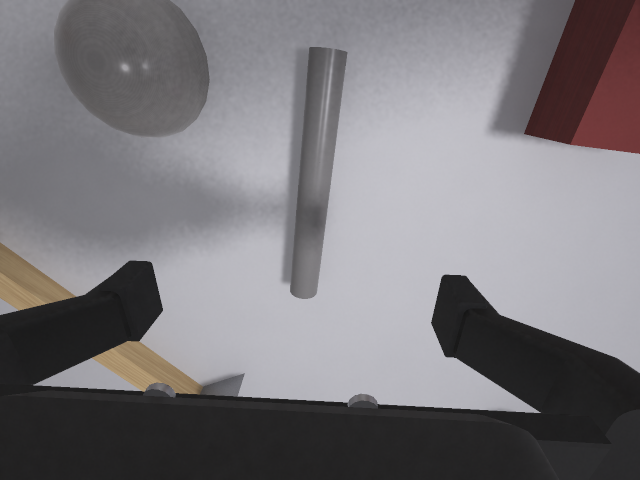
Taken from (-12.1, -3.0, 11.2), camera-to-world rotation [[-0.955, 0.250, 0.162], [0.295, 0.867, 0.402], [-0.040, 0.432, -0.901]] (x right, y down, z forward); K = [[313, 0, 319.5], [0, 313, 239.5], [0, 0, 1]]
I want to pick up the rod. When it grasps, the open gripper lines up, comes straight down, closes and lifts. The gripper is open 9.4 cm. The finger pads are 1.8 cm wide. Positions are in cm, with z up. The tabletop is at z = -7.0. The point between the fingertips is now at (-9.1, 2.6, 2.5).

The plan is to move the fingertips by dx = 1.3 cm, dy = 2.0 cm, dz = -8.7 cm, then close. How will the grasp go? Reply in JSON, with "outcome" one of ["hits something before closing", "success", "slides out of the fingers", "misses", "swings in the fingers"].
{"outcome": "success"}

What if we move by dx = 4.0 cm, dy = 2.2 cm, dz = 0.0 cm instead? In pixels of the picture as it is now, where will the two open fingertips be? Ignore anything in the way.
(98, 355) and (338, 367)

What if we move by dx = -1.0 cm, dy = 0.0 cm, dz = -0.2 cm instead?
(185, 277) and (463, 290)
